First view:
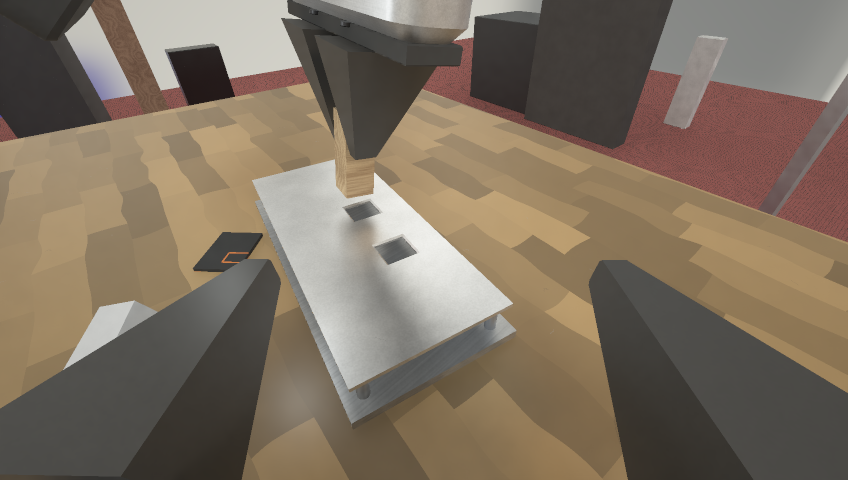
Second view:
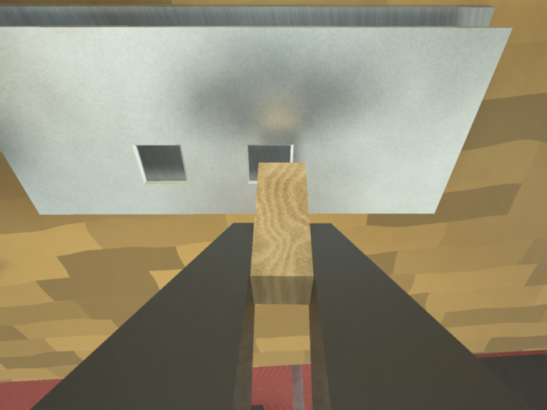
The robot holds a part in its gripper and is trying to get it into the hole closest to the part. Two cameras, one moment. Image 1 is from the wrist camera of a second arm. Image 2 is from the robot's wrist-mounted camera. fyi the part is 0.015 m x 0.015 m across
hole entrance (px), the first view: [362, 209]
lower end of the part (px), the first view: [354, 189]
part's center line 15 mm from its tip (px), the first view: [354, 163]
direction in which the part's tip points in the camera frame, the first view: [-0.11, 0.81, 0.58]
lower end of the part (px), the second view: [281, 179]
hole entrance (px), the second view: [269, 165]
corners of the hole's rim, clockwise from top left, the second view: [247, 146], [291, 146], [289, 181], [249, 182]
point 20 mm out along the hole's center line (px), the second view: [269, 199]
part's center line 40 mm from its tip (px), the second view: [281, 286]
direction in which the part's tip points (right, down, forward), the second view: [0.02, -0.74, 0.67]
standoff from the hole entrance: 11 mm
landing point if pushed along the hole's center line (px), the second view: [281, 162]
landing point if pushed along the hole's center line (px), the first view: [357, 206]

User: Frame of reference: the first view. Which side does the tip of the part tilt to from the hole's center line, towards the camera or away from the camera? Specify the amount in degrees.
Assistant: towards, 1.0 deg

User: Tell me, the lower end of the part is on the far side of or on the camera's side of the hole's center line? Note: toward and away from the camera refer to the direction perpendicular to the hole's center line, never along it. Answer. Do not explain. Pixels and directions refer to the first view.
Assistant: far side

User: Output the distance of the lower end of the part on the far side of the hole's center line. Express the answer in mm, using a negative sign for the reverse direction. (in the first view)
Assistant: +4

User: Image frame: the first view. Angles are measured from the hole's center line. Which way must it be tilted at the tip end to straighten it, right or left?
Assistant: right

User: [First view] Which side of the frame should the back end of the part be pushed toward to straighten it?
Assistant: Left

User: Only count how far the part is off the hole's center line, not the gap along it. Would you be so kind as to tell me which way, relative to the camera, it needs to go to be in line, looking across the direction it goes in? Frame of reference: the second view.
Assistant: Away from the camera

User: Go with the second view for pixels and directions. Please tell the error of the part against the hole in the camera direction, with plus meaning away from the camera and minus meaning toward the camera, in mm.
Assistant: -1 mm
